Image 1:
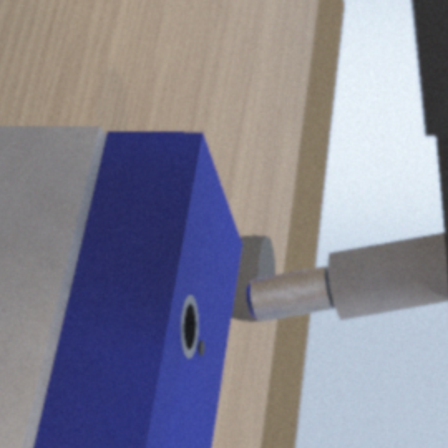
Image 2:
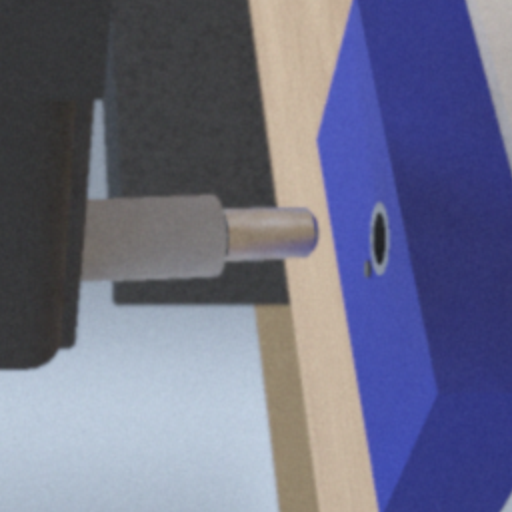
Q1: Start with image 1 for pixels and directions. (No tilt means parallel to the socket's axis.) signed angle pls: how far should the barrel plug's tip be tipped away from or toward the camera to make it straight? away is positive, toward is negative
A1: -2°
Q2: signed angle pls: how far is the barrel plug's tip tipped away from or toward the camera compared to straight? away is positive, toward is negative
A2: +2°
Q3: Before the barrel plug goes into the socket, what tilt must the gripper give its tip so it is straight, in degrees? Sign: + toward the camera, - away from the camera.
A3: +2°
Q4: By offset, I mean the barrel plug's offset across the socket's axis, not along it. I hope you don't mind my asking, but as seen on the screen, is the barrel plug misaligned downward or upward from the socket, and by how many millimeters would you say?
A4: Upward, 3 mm
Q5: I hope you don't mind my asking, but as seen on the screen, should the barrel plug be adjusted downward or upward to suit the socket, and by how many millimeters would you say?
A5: Downward, 3 mm
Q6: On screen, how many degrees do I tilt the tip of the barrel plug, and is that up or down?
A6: 10°, up
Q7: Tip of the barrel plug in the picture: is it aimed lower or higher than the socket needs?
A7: lower
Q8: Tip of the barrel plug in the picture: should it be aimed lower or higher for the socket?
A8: higher
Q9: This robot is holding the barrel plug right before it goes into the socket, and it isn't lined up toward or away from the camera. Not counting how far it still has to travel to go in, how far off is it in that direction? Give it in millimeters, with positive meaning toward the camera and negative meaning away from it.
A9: +2 mm
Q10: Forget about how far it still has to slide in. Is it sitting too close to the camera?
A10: Yes
